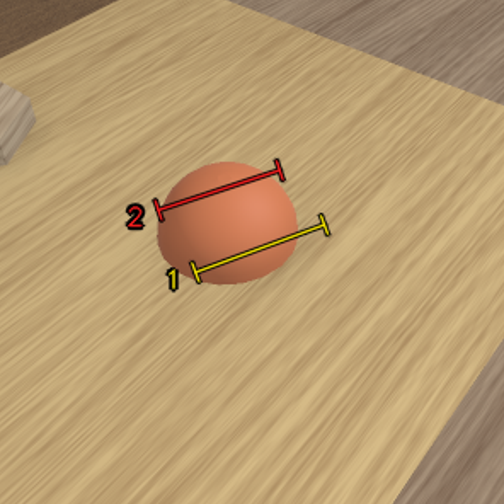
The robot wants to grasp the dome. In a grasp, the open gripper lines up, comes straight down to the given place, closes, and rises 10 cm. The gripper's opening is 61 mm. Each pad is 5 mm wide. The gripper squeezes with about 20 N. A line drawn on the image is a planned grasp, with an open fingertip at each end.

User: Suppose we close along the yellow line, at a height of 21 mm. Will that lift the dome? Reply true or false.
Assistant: false
